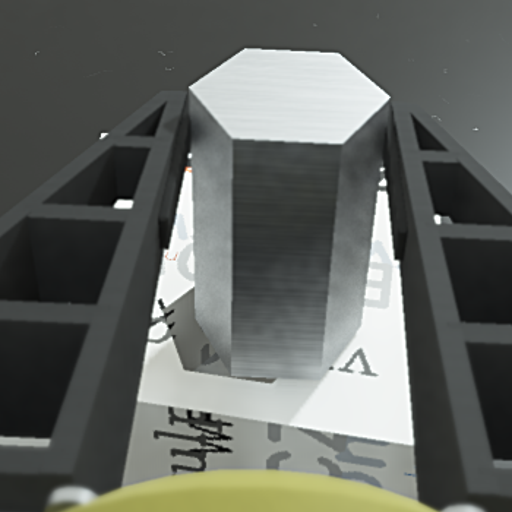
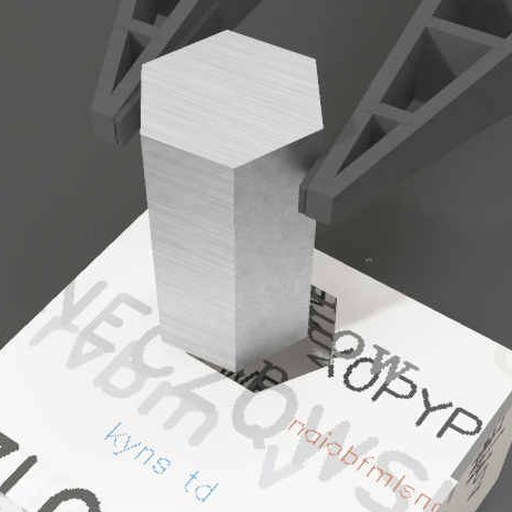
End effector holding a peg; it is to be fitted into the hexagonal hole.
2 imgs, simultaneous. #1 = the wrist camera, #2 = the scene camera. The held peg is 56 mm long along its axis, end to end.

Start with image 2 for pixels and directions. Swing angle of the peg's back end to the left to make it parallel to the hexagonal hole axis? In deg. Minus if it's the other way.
0.0

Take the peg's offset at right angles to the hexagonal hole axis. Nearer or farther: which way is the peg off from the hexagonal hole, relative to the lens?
Farther

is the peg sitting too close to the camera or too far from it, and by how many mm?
too far from the camera, 4.1 mm

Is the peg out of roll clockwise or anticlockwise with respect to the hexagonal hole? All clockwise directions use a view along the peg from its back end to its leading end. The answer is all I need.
anticlockwise

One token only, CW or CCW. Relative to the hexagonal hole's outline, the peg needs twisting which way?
CW
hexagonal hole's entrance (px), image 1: x=243, y=321
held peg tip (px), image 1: x=278, y=322
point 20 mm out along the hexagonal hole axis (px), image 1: x=244, y=249
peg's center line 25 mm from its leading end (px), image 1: x=282, y=229
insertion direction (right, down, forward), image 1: [-0.04, 0.82, 0.58]
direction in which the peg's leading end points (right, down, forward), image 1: [-0.04, 0.82, 0.58]
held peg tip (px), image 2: x=232, y=306
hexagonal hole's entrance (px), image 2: x=262, y=325
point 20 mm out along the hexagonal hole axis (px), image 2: x=263, y=260
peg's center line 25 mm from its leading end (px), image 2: x=231, y=223
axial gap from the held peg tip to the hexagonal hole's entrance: 1.2 mm
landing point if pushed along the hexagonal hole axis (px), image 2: x=232, y=309
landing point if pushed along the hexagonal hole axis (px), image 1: x=278, y=326
